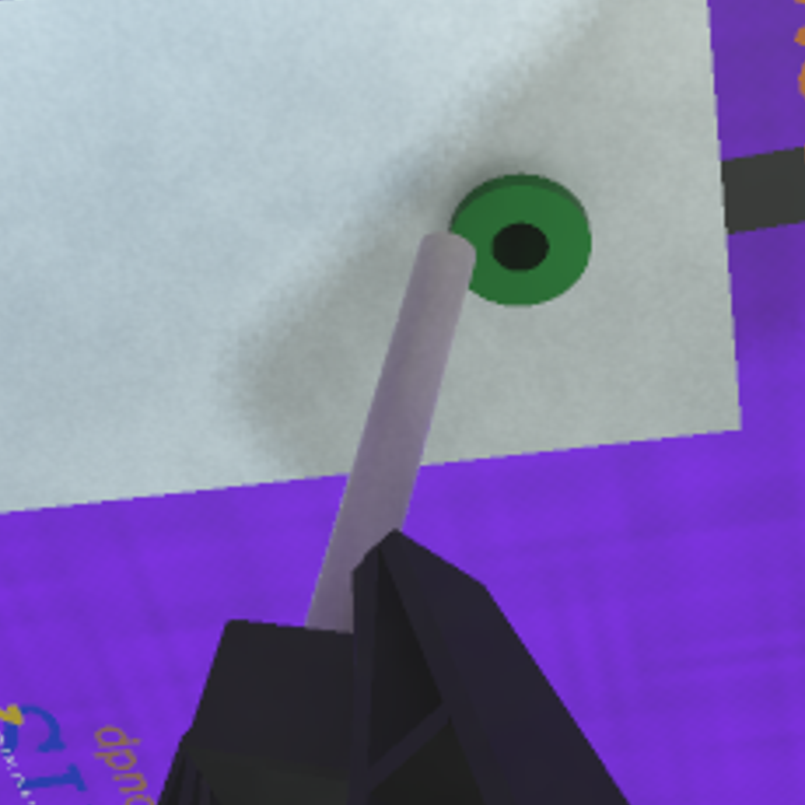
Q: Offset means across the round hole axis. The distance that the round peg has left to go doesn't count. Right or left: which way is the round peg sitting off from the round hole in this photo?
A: left
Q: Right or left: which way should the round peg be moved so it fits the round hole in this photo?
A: right
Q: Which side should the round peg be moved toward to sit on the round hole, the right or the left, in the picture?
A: right
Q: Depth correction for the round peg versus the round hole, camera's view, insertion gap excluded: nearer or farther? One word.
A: farther
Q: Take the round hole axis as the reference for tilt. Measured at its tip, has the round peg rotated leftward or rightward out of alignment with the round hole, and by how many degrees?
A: Rightward, 13.0°
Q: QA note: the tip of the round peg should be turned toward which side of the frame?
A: Left
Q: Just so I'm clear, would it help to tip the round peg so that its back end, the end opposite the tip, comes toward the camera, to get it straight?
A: Yes
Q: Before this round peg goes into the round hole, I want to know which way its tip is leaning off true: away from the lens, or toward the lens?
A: Toward the lens
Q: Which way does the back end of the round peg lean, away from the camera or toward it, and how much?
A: Away from the camera, 17.1 degrees.
